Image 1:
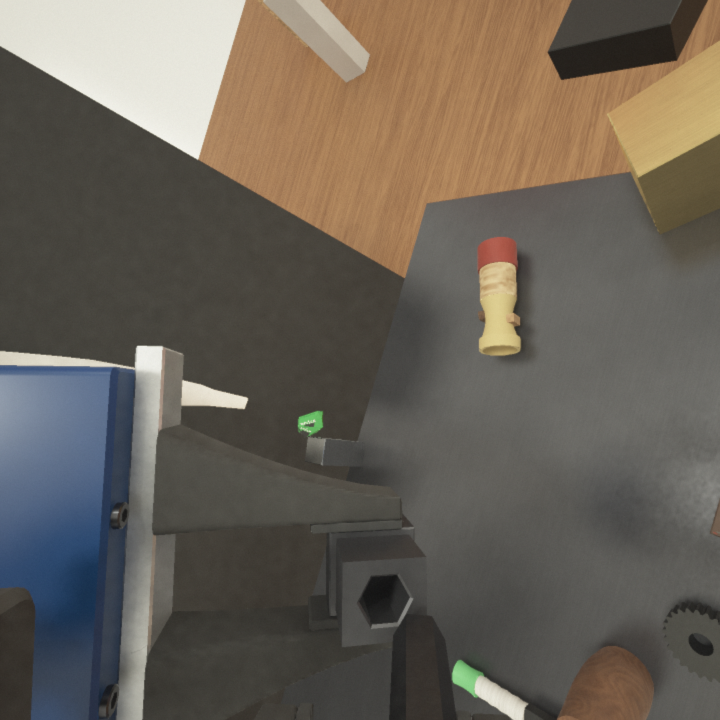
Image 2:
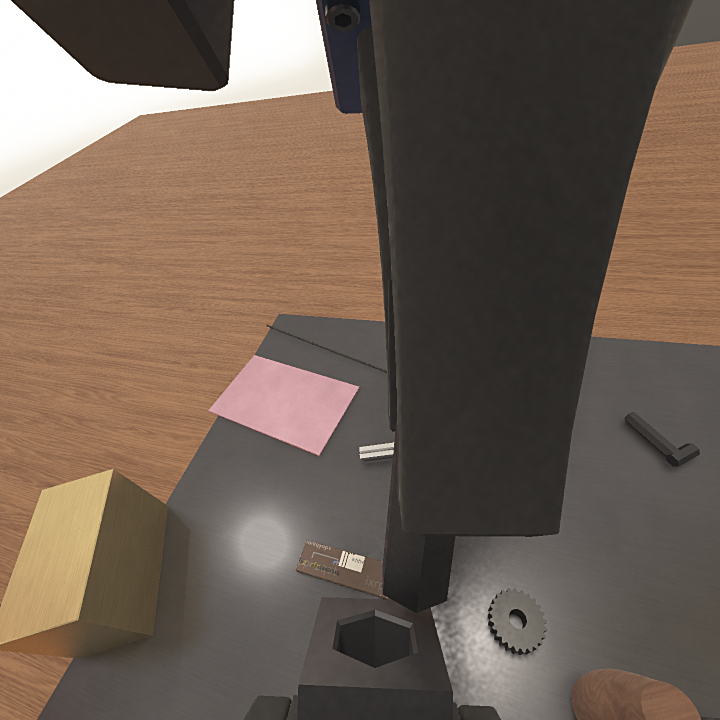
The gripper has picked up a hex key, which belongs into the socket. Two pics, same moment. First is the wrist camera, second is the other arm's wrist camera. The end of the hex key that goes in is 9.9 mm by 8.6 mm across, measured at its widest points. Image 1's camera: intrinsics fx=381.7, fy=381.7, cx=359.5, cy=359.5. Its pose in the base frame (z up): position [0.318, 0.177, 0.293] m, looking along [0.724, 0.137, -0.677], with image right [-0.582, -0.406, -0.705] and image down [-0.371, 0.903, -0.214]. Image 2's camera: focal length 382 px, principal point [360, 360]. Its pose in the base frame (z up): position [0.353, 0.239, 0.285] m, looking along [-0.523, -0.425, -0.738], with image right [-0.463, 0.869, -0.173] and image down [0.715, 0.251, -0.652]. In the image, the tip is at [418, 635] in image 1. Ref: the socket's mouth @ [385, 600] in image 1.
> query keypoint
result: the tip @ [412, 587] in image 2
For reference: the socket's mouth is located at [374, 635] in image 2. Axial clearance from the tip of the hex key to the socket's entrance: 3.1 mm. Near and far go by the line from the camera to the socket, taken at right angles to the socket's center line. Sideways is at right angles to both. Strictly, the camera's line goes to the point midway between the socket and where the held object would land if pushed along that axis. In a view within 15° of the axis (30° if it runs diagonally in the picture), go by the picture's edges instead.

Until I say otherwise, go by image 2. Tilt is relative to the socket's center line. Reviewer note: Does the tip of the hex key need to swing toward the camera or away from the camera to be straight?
The tip needs to swing 16° toward the camera.
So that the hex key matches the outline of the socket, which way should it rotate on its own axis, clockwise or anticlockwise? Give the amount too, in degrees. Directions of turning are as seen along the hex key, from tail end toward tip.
0°
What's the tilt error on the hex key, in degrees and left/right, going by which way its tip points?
5° left
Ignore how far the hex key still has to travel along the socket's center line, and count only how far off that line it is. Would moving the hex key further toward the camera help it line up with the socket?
Yes
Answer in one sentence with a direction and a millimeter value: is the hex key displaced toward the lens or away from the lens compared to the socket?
It is displaced 6.2 mm away from the lens.
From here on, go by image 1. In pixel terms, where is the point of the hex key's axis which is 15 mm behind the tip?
[422, 703]
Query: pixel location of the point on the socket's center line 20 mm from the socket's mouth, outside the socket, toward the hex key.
[415, 672]
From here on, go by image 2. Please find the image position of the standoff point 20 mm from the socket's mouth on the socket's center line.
[376, 470]
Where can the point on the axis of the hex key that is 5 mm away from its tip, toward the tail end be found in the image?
[416, 555]
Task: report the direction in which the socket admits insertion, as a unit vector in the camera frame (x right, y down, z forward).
[-0.01, 1.00, -0.10]
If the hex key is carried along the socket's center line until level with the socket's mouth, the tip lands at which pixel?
[412, 610]
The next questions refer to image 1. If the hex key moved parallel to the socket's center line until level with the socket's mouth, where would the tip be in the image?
[414, 626]
